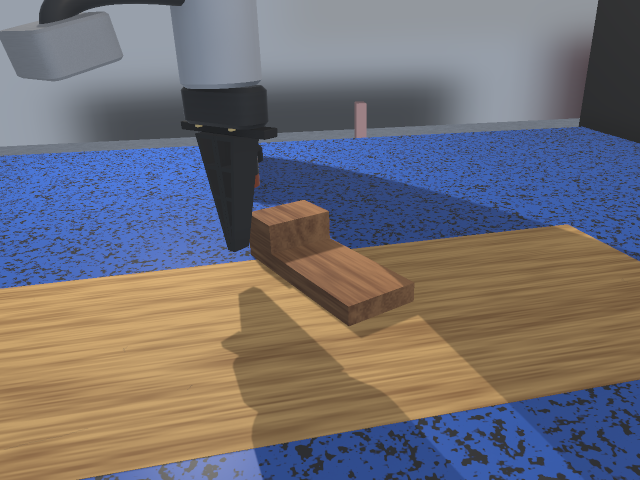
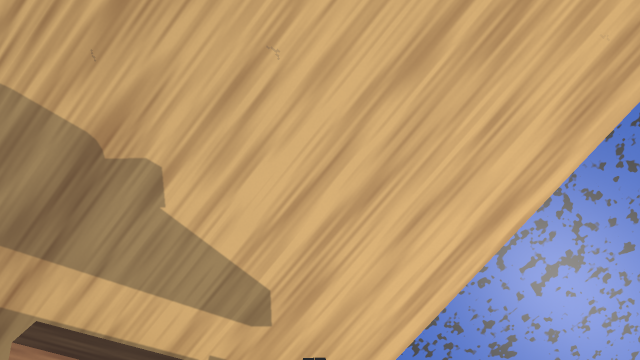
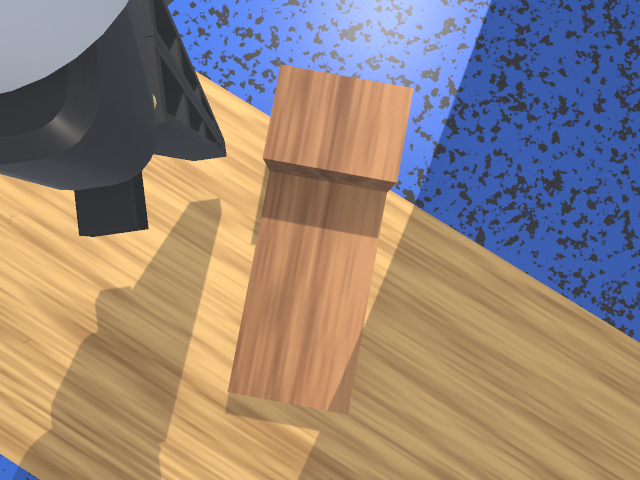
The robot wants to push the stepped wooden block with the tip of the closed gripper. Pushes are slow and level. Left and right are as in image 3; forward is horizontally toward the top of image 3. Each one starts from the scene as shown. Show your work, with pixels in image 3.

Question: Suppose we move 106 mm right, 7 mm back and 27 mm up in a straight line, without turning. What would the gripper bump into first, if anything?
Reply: Path of the gripper's tip: (209, 150) to (472, 148)
Height above the table: 26 mm to 53 mm
After 18 mm, a finger hits the stepped wooden block at (263, 154).
Answer: The stepped wooden block

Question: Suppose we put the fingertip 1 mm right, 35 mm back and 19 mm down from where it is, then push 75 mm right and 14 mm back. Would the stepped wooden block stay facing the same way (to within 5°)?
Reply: Center of mass: (322, 214)
Path: (220, 231) to (374, 259)
Looking along the push, its line passes 16 mm right of the center of mass.
Pushing on the right turns it counterclockwise.
Answer: No
